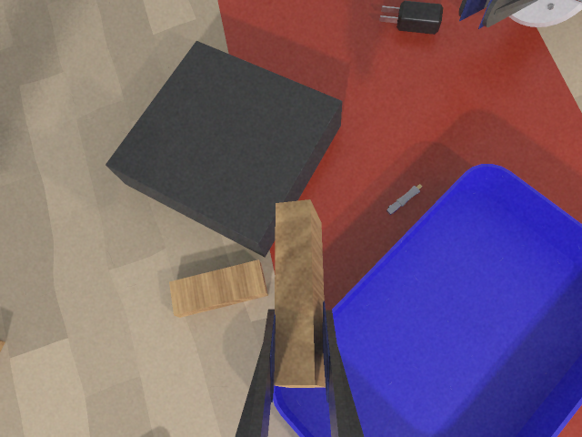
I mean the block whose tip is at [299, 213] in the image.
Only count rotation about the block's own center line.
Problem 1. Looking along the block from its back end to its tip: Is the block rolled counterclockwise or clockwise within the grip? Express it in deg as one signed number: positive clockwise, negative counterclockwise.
-12.6
